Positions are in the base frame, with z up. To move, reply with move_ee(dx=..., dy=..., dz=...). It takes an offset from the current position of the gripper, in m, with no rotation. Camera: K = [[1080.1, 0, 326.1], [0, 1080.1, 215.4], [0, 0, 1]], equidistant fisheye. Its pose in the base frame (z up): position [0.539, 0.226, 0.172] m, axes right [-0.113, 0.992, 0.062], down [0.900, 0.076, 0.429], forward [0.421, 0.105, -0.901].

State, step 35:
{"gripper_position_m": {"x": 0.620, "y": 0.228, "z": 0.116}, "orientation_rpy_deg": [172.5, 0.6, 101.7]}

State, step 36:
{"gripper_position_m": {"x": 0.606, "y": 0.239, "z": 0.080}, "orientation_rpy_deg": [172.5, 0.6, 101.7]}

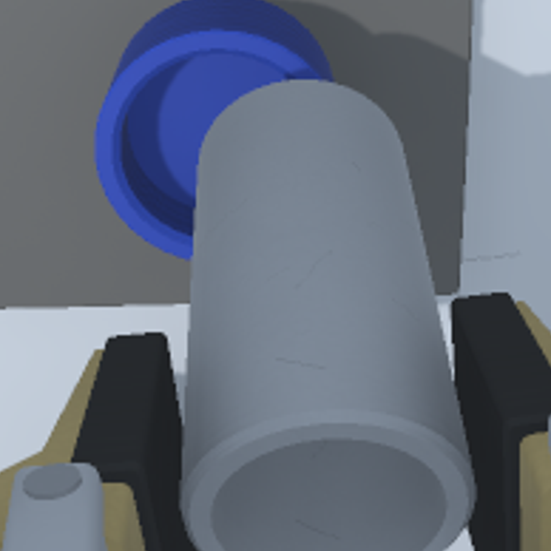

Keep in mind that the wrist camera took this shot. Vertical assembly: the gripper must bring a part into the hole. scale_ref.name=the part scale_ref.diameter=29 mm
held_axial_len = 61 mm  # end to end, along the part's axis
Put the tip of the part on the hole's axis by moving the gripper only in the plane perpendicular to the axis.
move_ee(dx=0.001, dy=-0.012, dz=0.000)

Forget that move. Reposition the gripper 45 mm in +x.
move_ee(dx=0.045, dy=0.000, dz=0.000)

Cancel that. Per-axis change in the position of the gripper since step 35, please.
{"x": -0.014, "y": 0.011, "z": -0.036}
